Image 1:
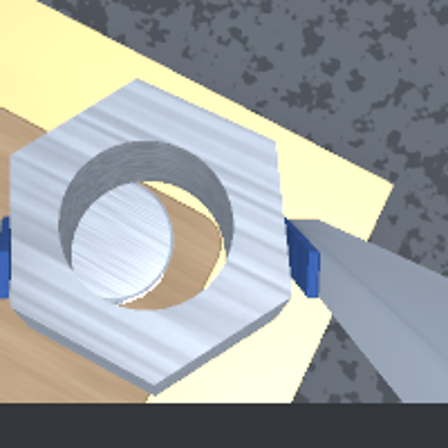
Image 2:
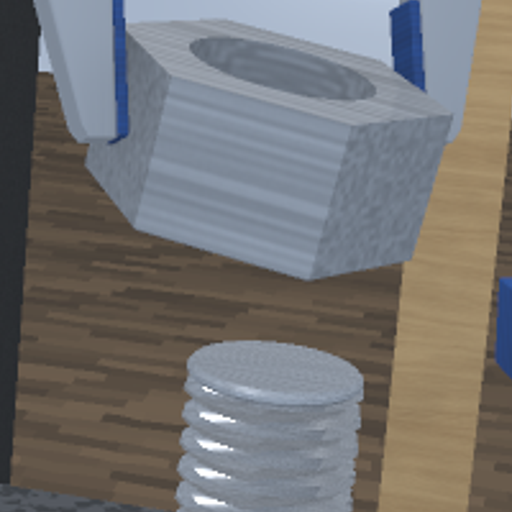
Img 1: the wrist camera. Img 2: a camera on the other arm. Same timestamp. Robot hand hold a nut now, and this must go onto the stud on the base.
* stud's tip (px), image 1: (111, 237)
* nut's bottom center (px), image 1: (147, 254)
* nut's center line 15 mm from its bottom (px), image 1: (145, 232)
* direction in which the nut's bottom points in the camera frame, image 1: [0.12, 0.34, 0.93]
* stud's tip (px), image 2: (275, 365)
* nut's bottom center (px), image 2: (244, 213)
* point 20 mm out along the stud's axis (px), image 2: (288, 219)
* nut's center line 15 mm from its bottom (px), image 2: (272, 106)
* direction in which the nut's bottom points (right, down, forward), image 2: [-0.19, 0.94, 0.29]
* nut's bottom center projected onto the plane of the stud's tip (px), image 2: (231, 355)
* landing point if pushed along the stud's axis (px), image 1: (135, 263)

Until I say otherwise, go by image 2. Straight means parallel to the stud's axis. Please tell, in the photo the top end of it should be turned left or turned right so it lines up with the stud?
left

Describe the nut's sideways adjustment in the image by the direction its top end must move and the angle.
Left, 9°

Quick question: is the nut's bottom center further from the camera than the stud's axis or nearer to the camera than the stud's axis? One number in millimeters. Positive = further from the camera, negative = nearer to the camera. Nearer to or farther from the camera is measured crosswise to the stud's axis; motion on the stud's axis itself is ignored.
2.6

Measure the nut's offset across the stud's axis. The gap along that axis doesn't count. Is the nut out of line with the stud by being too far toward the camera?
No

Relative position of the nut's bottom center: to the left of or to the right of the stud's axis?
left

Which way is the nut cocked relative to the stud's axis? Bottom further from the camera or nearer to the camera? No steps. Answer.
further

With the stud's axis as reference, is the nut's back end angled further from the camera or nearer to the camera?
nearer

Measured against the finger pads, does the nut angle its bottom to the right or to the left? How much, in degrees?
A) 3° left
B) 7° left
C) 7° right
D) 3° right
B
